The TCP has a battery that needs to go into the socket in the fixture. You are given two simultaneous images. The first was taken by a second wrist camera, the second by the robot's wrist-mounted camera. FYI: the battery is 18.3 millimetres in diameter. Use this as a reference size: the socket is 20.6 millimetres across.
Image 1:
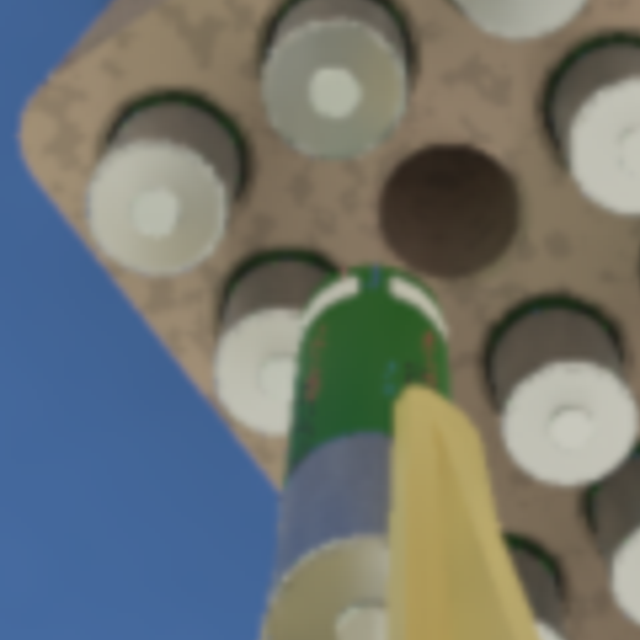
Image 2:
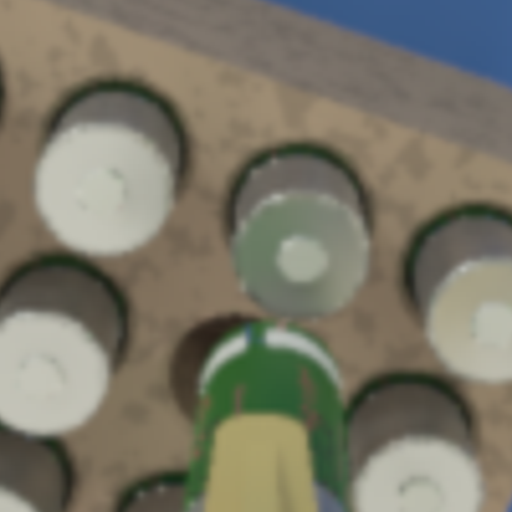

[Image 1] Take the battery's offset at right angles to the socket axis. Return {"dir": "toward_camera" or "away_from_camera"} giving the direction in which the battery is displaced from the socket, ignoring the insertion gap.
{"dir": "away_from_camera"}
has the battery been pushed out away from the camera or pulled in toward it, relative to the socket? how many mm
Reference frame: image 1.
pushed out away from the camera, 5.2 mm
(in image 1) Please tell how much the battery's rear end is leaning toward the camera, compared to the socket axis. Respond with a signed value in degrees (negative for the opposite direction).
-1
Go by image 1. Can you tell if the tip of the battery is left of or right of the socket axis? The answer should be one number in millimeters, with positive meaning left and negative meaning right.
+11.3
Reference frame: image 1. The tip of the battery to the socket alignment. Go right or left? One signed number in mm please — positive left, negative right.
-11.3
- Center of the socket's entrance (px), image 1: (449, 214)
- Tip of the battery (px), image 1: (372, 330)
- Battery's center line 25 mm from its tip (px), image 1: (372, 420)
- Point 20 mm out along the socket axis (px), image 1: (456, 262)
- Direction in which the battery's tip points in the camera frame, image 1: [0.00, -0.34, 0.94]
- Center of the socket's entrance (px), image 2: (235, 379)
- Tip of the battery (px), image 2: (271, 384)
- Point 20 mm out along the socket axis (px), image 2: (233, 435)
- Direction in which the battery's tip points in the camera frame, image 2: [0.02, -0.30, 0.95]
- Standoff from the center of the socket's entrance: 28.5 mm
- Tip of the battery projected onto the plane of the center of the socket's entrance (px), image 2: (270, 310)
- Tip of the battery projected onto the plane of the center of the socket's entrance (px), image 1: (373, 254)
